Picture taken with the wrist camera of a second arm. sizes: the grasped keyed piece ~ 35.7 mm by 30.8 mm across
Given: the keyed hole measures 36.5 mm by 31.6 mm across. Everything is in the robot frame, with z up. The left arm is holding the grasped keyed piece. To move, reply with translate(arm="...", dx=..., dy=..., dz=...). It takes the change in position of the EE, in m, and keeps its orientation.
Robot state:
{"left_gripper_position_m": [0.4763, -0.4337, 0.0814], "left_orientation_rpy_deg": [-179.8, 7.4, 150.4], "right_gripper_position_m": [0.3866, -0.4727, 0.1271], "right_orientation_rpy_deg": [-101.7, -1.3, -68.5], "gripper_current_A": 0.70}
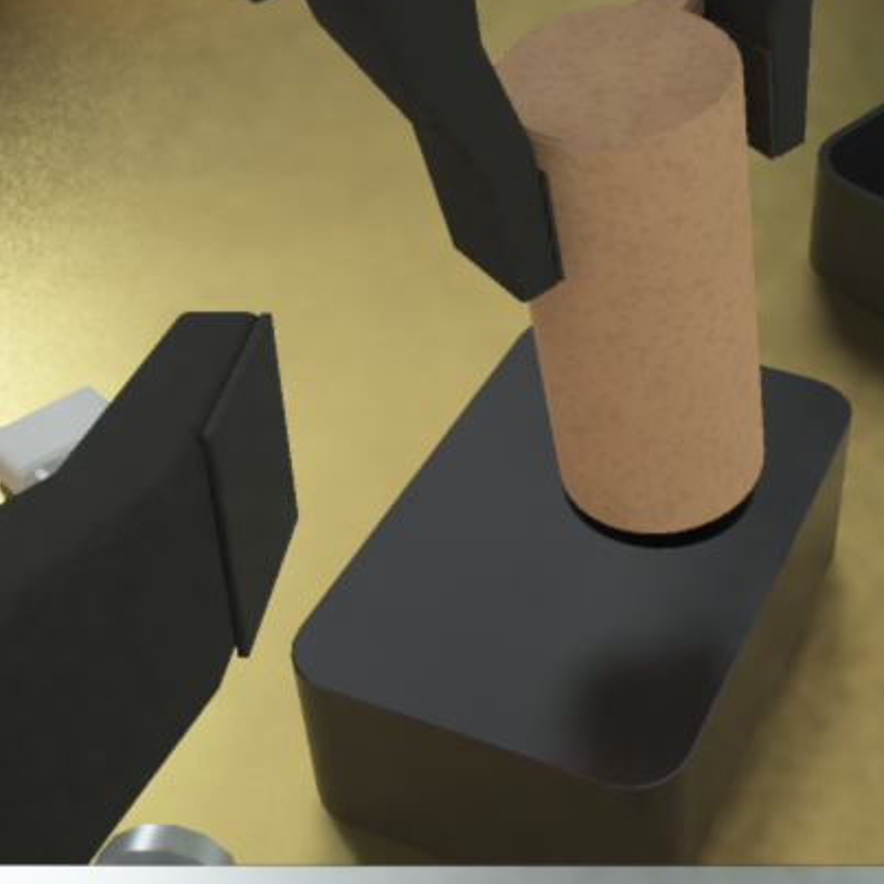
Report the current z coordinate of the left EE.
0.0814 m
